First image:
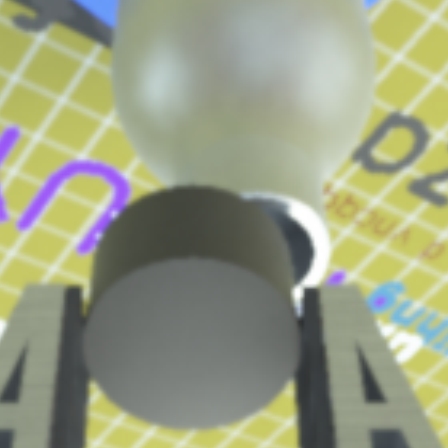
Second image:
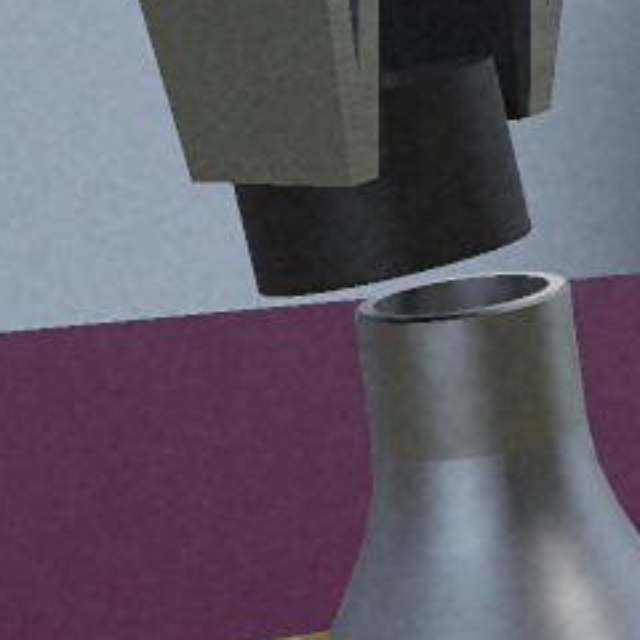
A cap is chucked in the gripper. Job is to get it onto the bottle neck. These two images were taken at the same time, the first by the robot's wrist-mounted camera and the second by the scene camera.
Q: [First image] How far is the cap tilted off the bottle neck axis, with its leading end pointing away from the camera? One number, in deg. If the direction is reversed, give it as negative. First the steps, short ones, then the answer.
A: If it were straight, the cap would be seen about 40° from end-on
It's seen about 34° from end-on
Its back end leans 40 - 34 = 6° closer to the camera, so its leading end points farther from the camera
Answer: 6
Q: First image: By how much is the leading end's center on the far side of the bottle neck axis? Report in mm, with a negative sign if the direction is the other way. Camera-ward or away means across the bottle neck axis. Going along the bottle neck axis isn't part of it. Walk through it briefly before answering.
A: The first image: leading end at (191, 270), bottle neck at (253, 256)
The second image: leading end at (396, 262), bottle neck at (461, 294)
Let g be the gap along the axis, d the offset away from the first image's camera, and s the offset to the right in the first image
s ≈ -8.0 mm
In the first image it looks 1.3 mm out along the axis: 0.64 g + 0.77 d + 0.03 s = 1.3
In the second image it looks 3.7 mm out along the axis: 0.98 g - 0.08 d + 0.16 s = 3.7
Solving: g = 4.9 mm, d = -2.1 mm
Answer: -2.1
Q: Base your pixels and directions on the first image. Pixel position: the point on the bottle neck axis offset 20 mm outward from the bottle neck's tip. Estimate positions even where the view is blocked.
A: (260, 364)
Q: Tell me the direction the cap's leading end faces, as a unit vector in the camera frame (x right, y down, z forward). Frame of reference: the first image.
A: [0.00, -0.61, 0.79]
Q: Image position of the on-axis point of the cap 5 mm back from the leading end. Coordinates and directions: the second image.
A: (383, 208)
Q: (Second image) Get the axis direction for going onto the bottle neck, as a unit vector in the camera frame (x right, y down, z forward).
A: [0.12, 0.98, 0.13]
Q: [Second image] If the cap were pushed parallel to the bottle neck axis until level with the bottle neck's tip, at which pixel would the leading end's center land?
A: (403, 314)
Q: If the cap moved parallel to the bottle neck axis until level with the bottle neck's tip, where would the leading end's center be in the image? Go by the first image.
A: (191, 246)
